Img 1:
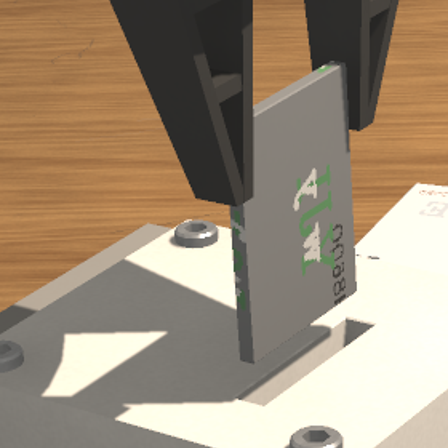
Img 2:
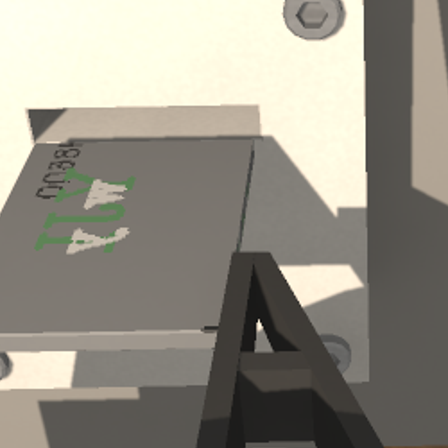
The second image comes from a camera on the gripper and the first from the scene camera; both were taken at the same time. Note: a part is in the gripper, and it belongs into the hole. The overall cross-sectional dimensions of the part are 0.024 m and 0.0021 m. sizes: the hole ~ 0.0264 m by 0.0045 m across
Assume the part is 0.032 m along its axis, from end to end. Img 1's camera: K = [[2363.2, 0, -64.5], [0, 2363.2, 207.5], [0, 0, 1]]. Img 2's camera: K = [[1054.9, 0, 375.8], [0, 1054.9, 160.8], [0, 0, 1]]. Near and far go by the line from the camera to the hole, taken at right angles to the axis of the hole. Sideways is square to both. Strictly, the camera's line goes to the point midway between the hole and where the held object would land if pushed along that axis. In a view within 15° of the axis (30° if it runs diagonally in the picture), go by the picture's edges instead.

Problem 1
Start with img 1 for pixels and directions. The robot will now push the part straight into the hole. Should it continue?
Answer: Yes. It's lined up and straight, so slide it straight in.
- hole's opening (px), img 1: (306, 359)
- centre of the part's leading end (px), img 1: (300, 326)
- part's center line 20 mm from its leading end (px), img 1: (291, 181)
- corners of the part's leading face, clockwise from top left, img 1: (240, 361), (343, 289), (356, 292), (254, 365)
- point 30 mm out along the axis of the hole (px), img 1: (294, 143)
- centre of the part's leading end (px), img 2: (145, 148)
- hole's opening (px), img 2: (145, 125)
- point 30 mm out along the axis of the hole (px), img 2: (90, 289)
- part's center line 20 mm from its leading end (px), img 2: (110, 257)
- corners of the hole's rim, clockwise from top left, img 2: (26, 110), (258, 106), (261, 140), (33, 144)
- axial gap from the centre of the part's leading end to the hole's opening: 5 mm
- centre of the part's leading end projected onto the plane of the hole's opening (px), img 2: (153, 125)
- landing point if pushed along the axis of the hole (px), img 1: (302, 362)
